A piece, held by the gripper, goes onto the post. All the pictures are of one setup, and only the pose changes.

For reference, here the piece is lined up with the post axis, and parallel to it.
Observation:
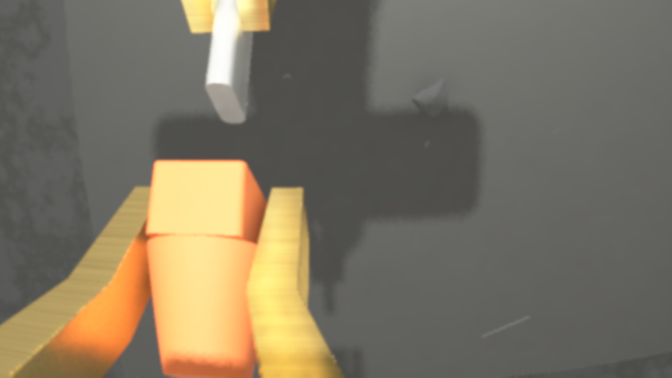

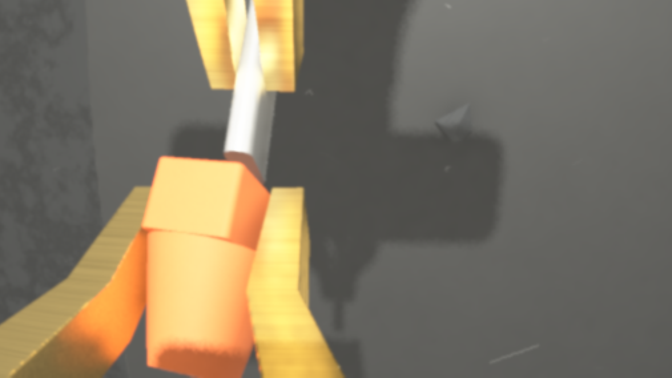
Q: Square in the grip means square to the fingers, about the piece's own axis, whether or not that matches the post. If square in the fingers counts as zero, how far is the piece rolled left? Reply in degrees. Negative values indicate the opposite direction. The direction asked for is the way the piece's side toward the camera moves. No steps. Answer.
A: +9

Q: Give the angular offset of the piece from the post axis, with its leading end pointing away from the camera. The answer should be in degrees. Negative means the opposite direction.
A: -1

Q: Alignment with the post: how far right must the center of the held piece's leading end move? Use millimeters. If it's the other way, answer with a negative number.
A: +2.3
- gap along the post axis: 4.7 mm

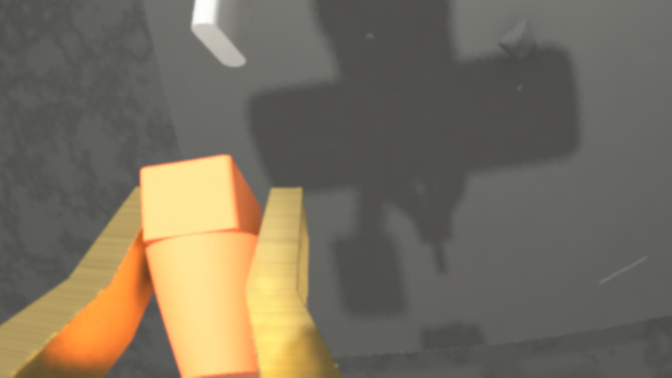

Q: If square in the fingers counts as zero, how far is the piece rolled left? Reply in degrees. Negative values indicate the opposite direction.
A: 0

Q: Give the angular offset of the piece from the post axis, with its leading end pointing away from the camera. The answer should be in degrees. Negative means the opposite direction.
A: +5

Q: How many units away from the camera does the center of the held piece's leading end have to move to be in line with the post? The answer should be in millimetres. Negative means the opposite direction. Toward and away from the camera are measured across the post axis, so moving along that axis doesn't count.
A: -7.7

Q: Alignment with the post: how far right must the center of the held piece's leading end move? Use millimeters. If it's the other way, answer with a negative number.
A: +0.4
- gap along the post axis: 27.9 mm

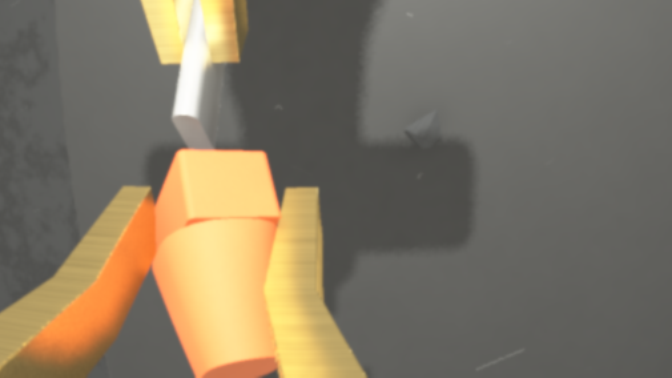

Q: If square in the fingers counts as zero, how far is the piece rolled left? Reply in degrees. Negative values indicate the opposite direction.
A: -29

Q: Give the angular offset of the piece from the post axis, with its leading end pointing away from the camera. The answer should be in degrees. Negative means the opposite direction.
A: +7

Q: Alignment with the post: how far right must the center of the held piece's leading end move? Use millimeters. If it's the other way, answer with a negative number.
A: -3.1
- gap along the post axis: 11.7 mm

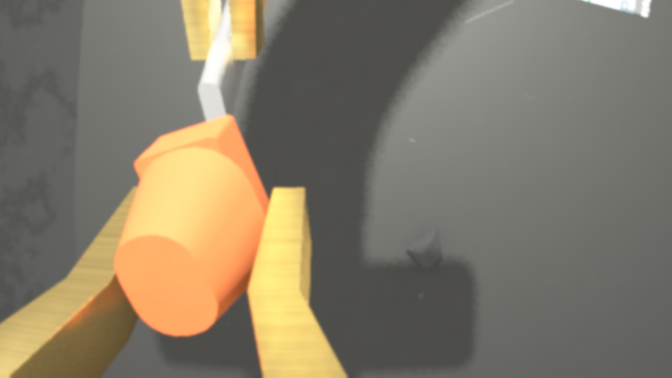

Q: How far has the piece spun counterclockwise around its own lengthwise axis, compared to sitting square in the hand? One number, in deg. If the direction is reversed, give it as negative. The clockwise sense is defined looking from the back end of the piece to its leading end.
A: +17

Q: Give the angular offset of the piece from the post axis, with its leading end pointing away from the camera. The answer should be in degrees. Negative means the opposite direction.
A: +25

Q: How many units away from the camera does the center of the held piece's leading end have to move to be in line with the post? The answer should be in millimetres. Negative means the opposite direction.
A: +9.0

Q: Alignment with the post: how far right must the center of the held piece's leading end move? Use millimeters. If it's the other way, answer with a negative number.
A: -6.0
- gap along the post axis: 31.0 mm

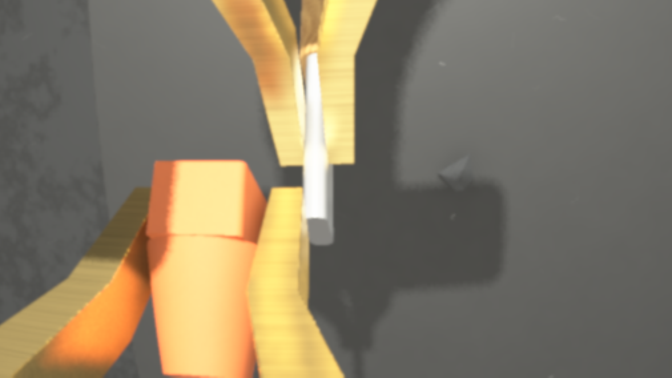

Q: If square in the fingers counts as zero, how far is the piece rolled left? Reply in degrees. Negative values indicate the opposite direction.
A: 0

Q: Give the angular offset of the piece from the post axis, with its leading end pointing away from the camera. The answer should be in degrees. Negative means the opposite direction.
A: -5

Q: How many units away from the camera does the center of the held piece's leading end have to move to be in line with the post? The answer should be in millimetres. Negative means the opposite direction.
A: +23.5

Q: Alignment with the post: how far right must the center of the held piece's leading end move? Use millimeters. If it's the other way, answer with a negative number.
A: +21.1
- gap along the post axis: 1.6 mm

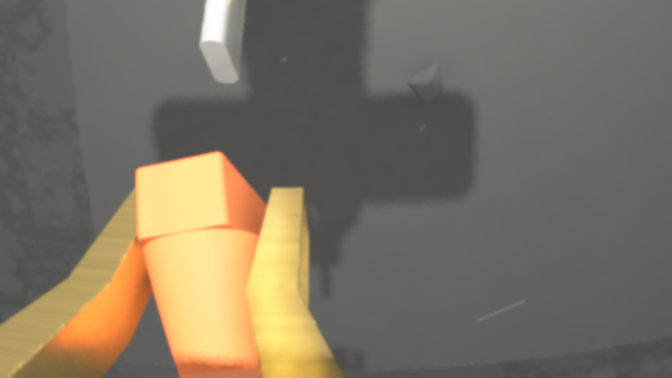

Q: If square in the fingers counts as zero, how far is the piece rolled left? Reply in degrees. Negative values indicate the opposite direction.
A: +7

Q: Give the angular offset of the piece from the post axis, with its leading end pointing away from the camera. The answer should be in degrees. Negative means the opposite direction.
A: +5

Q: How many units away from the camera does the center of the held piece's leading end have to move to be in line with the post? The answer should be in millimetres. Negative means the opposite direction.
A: +0.1

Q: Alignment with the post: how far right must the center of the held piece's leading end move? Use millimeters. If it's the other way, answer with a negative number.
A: 0.0
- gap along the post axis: 28.7 mm

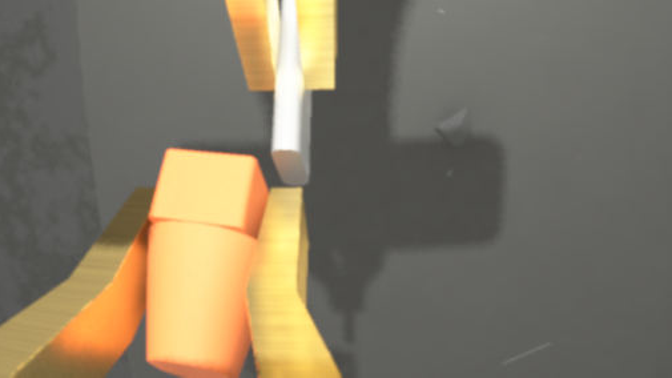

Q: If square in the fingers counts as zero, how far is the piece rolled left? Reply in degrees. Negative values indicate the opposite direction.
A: 0

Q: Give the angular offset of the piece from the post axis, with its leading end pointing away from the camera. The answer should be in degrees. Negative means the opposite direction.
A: +3

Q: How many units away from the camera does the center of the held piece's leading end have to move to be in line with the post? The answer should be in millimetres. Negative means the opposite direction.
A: -2.4

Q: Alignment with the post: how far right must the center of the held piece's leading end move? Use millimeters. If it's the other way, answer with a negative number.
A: +12.0
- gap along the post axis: 4.4 mm
